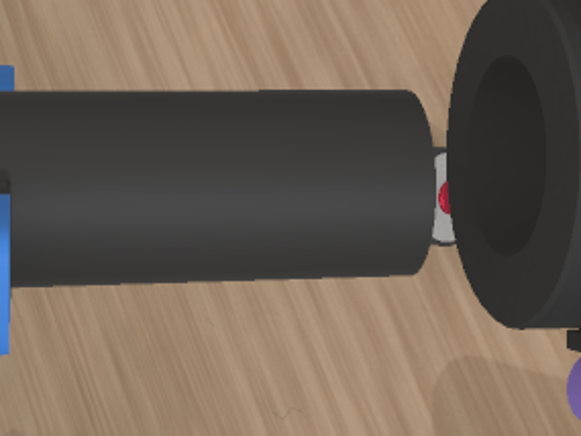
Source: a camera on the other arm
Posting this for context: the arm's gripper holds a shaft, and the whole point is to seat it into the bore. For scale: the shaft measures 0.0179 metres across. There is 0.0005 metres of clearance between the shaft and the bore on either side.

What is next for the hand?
Shift the shaft 2.5 mm up in the image and 4.8 mm towards the camera. Then guide it straight in.
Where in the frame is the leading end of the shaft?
(406, 182)
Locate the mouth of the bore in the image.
(503, 155)
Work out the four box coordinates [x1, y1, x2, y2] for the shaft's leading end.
[380, 90, 436, 275]
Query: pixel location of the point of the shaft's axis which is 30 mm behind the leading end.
(91, 187)
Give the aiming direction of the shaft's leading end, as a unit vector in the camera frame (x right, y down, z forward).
[0.98, -0.01, 0.17]
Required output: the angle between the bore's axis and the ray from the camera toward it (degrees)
68°
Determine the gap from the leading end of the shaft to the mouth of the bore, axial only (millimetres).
8.0 mm
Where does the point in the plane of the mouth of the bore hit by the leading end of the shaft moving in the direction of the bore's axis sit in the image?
(484, 182)
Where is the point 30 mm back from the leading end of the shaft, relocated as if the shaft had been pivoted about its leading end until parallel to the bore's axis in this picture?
(91, 184)
